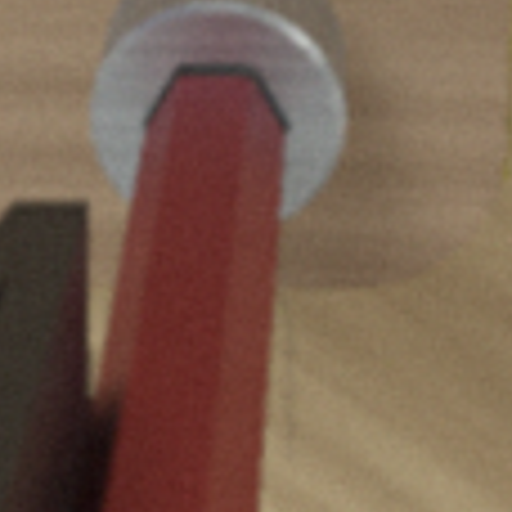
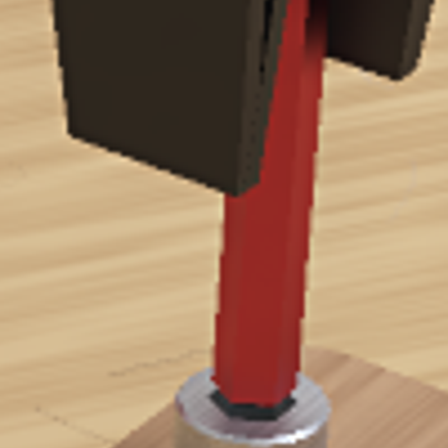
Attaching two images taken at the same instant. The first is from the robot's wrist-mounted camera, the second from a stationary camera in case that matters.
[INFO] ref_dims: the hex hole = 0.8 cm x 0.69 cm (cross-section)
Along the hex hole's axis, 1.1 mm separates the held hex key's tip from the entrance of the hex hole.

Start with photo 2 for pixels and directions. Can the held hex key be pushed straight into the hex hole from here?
Yes. It's lined up and straight, so slide it straight in.
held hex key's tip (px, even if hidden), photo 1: (215,132)
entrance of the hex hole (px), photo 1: (216,124)
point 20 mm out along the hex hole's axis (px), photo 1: (195,283)
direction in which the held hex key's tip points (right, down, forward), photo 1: [0.02, -0.28, 0.96]
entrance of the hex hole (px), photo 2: (253,399)
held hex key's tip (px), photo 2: (254,388)
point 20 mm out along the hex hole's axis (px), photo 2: (268,199)
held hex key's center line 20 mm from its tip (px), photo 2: (269,187)
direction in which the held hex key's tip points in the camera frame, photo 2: [-0.08, 0.88, 0.47]
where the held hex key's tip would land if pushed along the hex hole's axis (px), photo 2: (253,399)
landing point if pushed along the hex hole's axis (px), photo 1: (216,124)

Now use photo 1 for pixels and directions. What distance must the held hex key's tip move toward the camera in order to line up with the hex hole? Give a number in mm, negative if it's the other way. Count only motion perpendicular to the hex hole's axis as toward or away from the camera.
0
